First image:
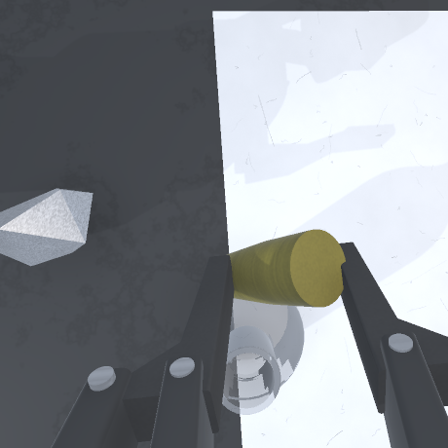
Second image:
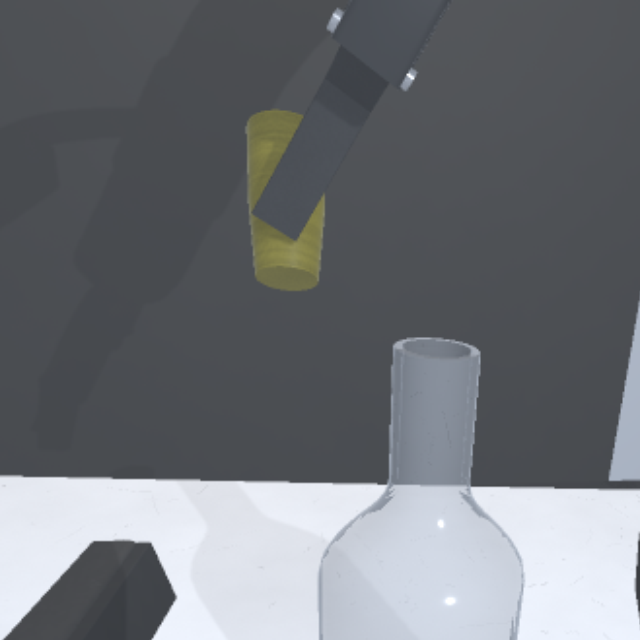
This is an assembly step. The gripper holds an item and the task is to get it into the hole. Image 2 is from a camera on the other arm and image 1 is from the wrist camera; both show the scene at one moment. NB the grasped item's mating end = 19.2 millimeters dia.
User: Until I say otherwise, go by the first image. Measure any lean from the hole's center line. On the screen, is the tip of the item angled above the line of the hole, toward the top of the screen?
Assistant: No

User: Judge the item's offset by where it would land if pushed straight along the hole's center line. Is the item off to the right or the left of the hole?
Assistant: It's off to the left.

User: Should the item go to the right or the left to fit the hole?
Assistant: It should go to the right.

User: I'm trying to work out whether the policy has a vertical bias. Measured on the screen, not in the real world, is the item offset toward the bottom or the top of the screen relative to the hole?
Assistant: Top

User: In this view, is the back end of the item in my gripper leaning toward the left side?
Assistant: No

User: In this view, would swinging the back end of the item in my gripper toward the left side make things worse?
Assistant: No
